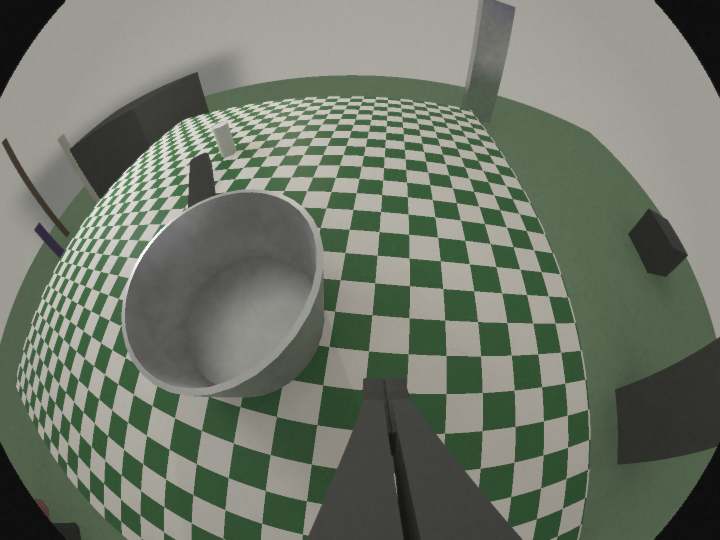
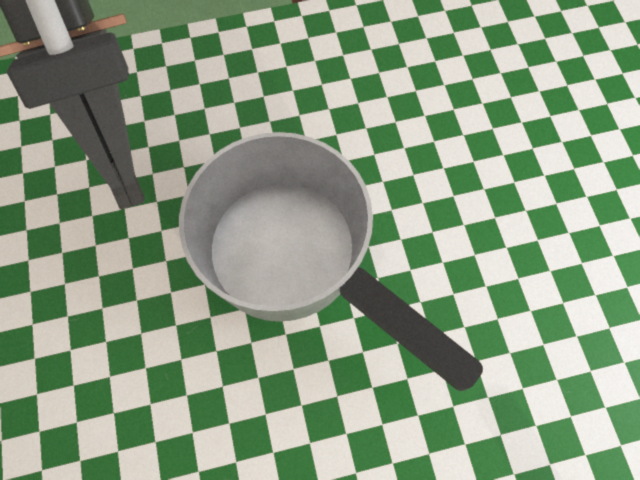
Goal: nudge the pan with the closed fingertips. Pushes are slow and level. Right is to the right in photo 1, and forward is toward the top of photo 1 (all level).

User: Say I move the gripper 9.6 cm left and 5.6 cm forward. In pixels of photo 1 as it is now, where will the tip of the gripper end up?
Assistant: [221, 283]

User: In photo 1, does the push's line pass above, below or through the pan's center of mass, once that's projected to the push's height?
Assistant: Through it

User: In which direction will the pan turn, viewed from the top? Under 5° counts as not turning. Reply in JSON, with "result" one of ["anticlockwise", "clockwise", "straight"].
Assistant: {"result": "straight"}

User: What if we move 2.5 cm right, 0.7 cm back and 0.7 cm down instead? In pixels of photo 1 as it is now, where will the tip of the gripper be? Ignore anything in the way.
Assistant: [432, 400]

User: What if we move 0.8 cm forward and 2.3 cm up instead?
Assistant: [387, 362]
